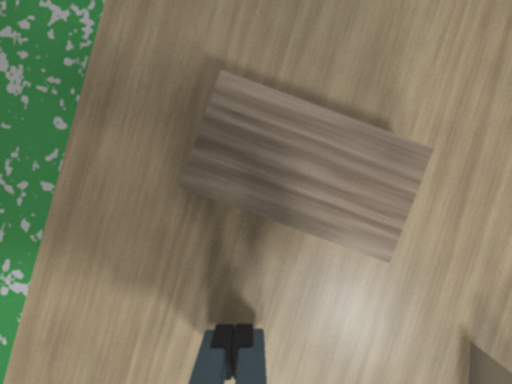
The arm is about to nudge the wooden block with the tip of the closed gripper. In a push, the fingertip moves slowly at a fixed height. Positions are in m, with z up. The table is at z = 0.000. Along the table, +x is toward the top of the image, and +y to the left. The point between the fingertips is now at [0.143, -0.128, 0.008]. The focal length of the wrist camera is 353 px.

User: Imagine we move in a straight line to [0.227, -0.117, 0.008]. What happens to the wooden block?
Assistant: It slides, and turns clockwise by about 35° (seen from above).

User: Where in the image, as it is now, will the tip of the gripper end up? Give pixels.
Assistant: [207, 137]

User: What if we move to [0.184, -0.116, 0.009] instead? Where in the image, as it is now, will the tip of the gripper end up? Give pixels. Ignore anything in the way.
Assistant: [205, 243]

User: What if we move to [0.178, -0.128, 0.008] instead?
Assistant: [234, 257]

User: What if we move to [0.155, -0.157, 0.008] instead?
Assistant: [305, 311]
